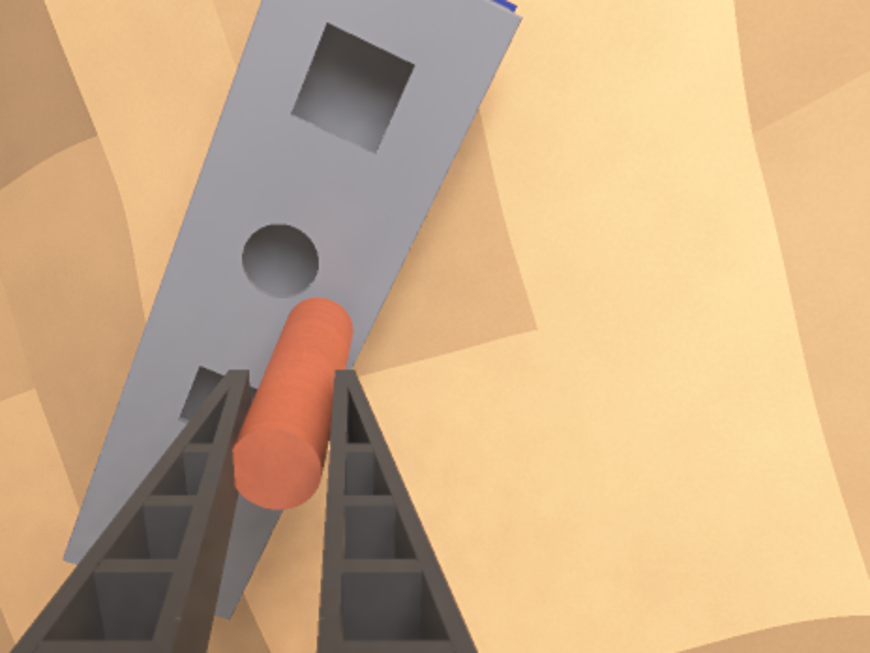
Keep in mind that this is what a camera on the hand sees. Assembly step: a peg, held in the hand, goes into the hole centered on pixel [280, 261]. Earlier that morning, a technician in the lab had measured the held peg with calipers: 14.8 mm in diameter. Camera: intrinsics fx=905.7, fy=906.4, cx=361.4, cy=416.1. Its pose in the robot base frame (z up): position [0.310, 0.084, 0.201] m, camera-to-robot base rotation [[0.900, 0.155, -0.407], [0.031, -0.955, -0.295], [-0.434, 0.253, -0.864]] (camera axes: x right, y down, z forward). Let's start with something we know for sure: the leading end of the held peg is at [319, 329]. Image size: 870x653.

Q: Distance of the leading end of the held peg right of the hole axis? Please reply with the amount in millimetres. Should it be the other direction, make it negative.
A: 12
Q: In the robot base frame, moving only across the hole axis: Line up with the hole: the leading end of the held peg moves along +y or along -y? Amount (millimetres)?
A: 14 mm +y
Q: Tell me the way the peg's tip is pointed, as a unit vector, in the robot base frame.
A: [-0.37, 0.17, -0.92]
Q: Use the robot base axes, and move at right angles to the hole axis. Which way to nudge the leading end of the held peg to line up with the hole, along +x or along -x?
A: -x
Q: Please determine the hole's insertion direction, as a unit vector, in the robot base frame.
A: [-0.40, 0.19, -0.90]
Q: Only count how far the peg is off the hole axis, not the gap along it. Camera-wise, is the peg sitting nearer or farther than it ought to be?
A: farther
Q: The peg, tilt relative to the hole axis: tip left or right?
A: Right
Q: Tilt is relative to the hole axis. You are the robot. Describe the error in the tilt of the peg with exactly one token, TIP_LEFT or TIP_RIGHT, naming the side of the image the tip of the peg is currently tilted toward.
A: TIP_RIGHT
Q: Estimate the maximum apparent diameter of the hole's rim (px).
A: 78
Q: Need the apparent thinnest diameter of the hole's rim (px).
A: 73
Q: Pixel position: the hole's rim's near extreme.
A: [289, 225]
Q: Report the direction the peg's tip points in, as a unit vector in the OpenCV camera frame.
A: [0.07, -0.45, 0.89]
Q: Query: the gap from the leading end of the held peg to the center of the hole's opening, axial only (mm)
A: 3
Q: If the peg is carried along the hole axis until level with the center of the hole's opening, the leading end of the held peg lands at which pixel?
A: [320, 323]
